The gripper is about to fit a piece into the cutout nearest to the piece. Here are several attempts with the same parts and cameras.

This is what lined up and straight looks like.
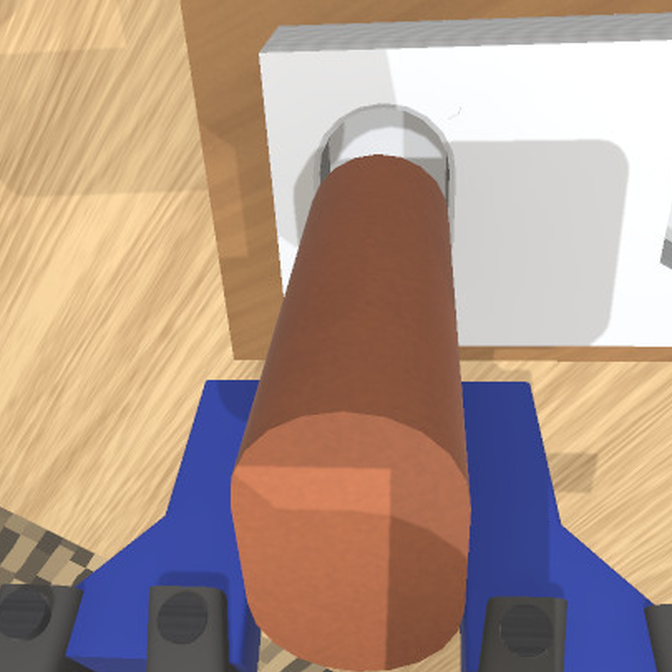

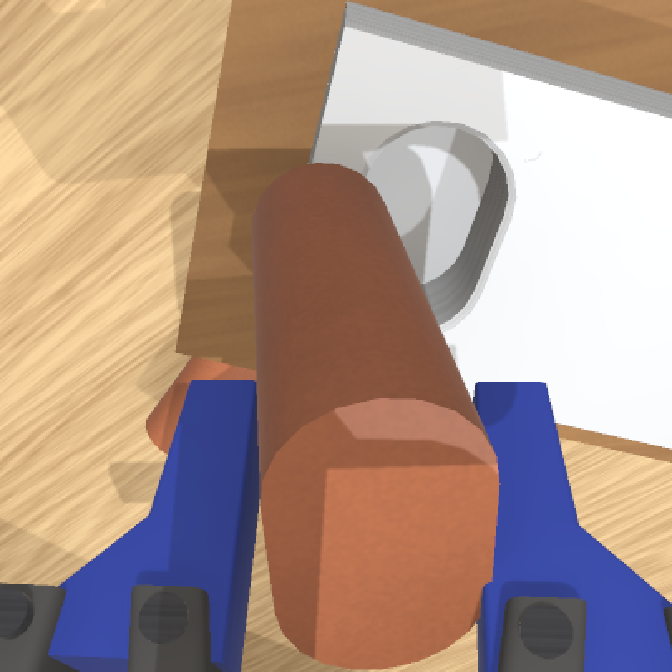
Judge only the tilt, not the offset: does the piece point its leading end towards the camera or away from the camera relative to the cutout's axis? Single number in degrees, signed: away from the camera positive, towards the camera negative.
1.0
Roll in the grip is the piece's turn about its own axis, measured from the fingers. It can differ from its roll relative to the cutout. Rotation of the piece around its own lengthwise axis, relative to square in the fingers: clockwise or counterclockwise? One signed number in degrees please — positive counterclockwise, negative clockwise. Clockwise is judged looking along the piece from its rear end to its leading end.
0.2
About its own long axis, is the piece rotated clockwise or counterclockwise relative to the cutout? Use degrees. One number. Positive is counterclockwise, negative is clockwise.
17.1
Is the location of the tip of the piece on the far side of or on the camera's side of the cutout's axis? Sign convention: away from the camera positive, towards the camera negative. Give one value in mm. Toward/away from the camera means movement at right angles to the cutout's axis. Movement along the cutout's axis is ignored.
2.9
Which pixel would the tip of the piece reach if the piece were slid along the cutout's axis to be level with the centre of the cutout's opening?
[324, 261]

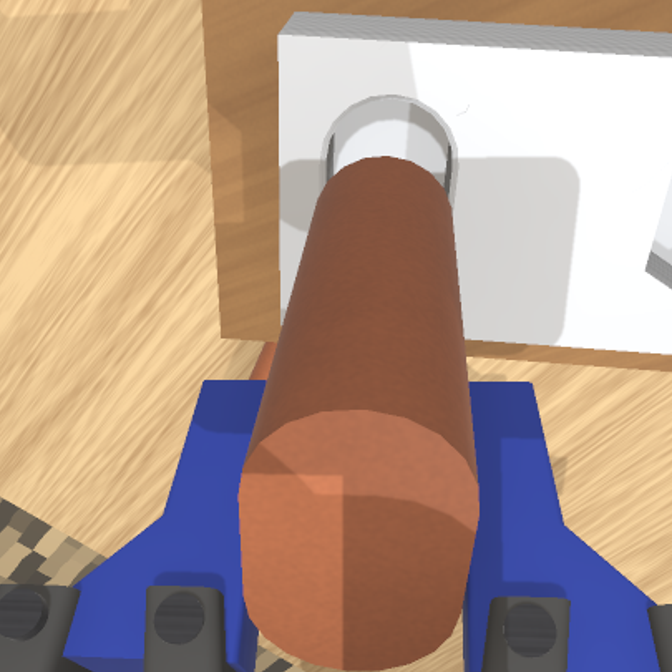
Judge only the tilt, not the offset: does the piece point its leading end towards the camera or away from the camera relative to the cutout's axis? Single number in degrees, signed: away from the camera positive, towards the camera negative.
0.0
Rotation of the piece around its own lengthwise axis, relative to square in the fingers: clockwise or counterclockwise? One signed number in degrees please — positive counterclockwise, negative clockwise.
-4.9
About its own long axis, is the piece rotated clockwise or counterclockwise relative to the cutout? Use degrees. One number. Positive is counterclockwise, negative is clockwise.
0.0
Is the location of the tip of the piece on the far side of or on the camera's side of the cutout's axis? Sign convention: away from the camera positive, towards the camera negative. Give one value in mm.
0.6
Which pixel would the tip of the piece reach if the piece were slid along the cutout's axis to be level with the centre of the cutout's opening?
[385, 203]

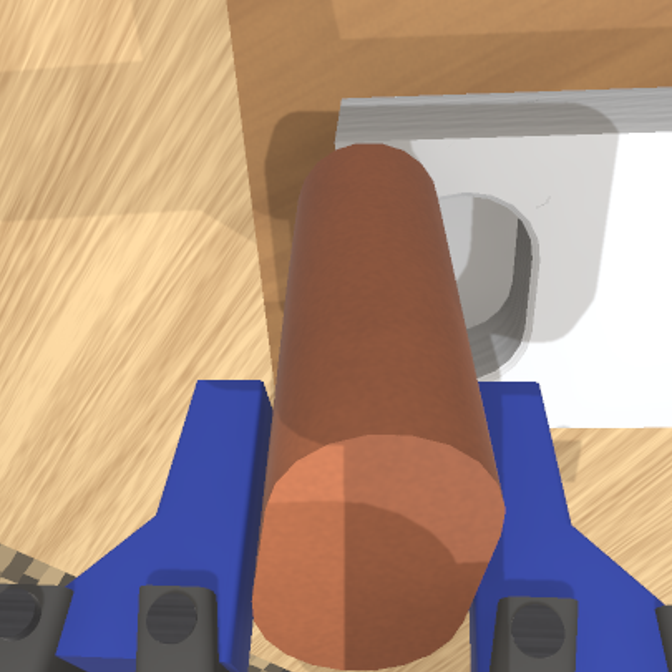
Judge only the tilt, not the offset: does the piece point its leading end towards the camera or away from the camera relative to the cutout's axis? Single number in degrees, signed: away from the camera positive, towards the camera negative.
-2.1
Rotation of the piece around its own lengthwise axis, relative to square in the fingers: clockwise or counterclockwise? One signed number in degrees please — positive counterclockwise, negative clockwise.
-12.2
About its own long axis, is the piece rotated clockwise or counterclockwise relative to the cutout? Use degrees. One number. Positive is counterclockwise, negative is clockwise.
-12.1
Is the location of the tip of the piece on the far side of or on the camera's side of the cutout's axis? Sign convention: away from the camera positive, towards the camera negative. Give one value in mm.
-11.9
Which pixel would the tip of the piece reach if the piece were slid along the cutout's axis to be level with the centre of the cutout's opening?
[361, 237]

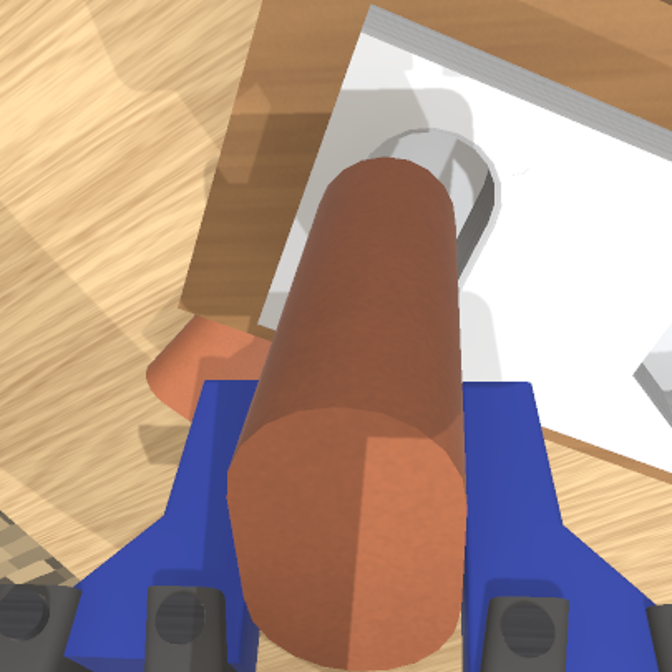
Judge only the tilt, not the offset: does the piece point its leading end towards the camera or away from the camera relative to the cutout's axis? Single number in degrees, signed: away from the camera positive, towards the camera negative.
1.6
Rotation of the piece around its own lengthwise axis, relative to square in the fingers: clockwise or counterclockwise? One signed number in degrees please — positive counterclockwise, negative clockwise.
0.0
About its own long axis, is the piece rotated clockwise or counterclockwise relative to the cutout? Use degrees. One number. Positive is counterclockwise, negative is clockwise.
22.8
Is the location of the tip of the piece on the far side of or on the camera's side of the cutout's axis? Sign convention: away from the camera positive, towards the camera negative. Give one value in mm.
-1.0
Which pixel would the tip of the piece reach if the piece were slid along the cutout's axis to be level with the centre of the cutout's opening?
[390, 227]

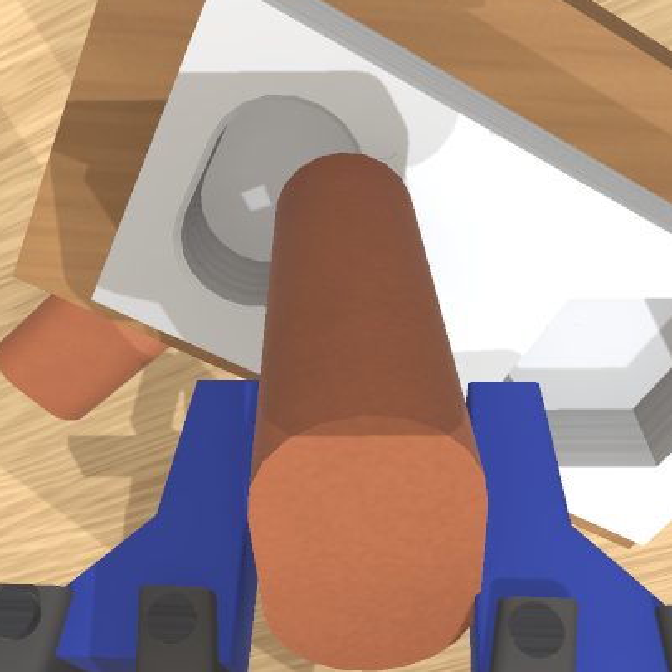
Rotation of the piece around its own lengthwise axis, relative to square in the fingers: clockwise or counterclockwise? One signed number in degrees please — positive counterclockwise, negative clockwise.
0.0
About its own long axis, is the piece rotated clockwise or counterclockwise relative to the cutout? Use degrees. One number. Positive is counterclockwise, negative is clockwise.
30.3
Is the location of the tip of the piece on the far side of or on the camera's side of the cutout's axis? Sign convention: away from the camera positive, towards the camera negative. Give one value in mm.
3.6
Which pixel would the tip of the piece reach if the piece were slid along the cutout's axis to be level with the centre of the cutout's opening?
[347, 254]
